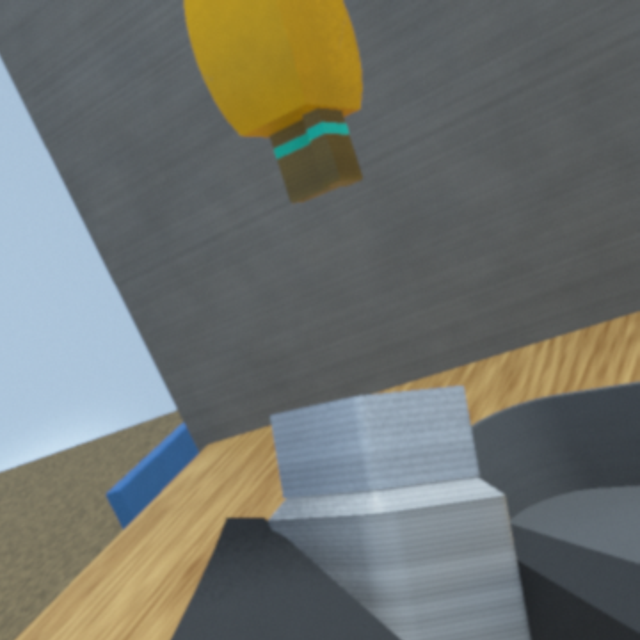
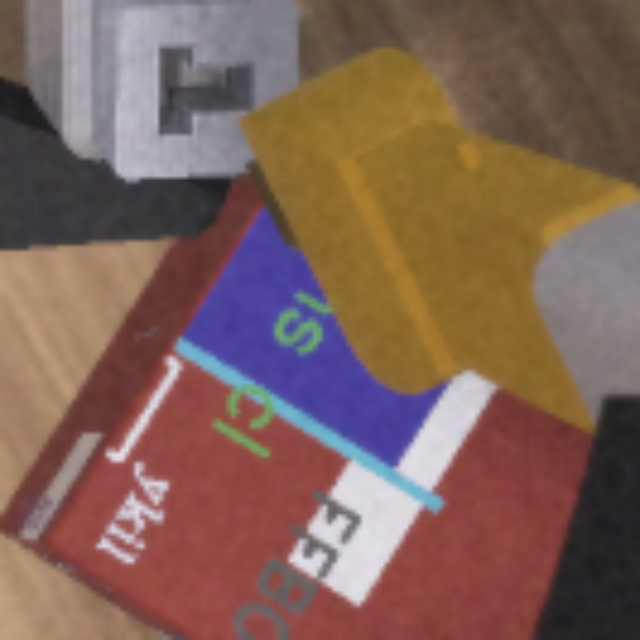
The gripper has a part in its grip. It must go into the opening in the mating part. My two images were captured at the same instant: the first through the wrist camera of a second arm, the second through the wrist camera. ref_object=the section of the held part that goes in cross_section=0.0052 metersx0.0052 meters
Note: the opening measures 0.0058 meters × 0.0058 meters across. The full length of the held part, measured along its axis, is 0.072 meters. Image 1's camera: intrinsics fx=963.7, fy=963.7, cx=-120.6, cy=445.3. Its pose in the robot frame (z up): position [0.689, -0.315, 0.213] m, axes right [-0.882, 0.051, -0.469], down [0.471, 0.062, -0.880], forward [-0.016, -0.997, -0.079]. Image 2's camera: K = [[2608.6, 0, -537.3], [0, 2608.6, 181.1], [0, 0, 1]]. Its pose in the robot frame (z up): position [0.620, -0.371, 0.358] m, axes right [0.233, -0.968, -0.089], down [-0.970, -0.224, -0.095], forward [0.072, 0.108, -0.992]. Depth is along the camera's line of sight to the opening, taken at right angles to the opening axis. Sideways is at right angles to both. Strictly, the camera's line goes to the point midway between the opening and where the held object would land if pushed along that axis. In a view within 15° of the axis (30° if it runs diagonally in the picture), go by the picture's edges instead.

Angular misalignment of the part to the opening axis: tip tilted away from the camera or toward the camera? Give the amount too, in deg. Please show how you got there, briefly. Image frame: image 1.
Tip at (323, 191)
10 mm back along its center line: (290, 87)
If it were straight, that would be at (306, 85)
The difference has a component of 4.6 px toward the camera
At about 3.93 px/mm, that's 4.6 / 3.93 = 1.2 mm
Its back end leans asin(1.2 / 10) = 7° that way, so its tip points away from the camera
=> Away, 7 deg
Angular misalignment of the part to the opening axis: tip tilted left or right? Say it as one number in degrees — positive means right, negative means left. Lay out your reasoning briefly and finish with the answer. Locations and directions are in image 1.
Tip at (323, 191)
10 mm back along its center line: (290, 87)
If it were straight, that would be at (306, 85)
The difference has a component of 15.7 px left
At about 12.37 px/mm, that's 15.7 / 12.37 = 1.3 mm
Its back end leans asin(1.3 / 10) = 7° that way, so its tip points right
=> 7
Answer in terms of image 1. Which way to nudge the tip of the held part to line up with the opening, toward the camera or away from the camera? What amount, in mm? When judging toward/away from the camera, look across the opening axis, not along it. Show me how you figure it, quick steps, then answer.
Image 1: tip at (323, 191), opening at (362, 401)
Image 2: tip at (305, 182), opening at (206, 90)
Let g be the gap along the axis, d the offset away from image 1's camera, and s the offset to the right in image 1
s ≈ -0.3 mm
In image 1 it looks 19.2 mm out along the axis: 1.0 g - 0.06 d = 19.2
In image 2 it looks 7.5 mm out along the axis: 0.36 g + 0.93 d + 0.07 s = 7.5
Solving: g = 19.2 mm, d = 0.6 mm
=> Toward, 0.6 mm
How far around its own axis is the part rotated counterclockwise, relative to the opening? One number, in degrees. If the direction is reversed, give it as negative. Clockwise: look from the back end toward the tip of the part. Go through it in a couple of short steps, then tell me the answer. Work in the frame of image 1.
Across its tip, its midline runs from (296, 203) to (352, 179)
Matched to the opening, that would run from (303, 202) to (344, 181)
So it's rolled about 25° counterclockwise
=> 25
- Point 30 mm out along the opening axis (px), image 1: (307, 73)
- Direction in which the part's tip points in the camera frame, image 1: [0.29, 0.96, -0.03]
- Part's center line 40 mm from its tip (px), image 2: (589, 304)
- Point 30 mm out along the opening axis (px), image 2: (351, 239)
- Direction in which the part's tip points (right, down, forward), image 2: [0.03, -0.12, 0.99]
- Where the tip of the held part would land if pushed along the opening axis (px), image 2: (217, 93)
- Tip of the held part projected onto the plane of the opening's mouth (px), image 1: (359, 402)
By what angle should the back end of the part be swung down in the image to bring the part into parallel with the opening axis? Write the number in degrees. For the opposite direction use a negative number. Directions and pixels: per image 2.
10
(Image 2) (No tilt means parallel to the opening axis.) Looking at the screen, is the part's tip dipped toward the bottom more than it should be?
Yes
